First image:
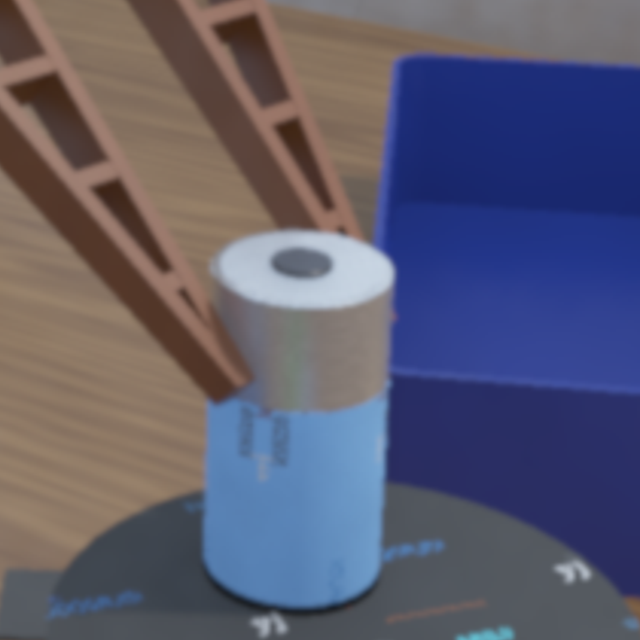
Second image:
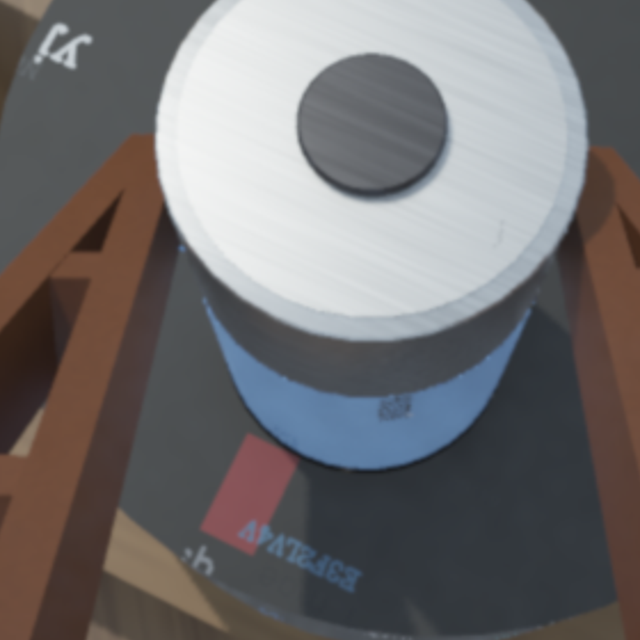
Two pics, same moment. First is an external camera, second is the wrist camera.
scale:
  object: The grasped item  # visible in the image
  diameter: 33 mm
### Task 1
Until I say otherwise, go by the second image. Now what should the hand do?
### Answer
It's lined up and straight, so slide it straight in.
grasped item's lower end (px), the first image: (291, 559)
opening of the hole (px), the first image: (290, 567)
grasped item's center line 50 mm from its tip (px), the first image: (299, 320)
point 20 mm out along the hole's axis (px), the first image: (293, 474)
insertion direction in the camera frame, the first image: [0.01, 0.95, 0.30]
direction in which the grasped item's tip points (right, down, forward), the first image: [0.01, 0.95, 0.31]
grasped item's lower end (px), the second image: (366, 326)
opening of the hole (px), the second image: (365, 330)
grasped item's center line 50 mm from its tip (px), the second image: (370, 177)
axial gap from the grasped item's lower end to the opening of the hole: 1.8 mm
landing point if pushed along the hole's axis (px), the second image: (365, 329)
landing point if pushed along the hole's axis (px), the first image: (290, 567)
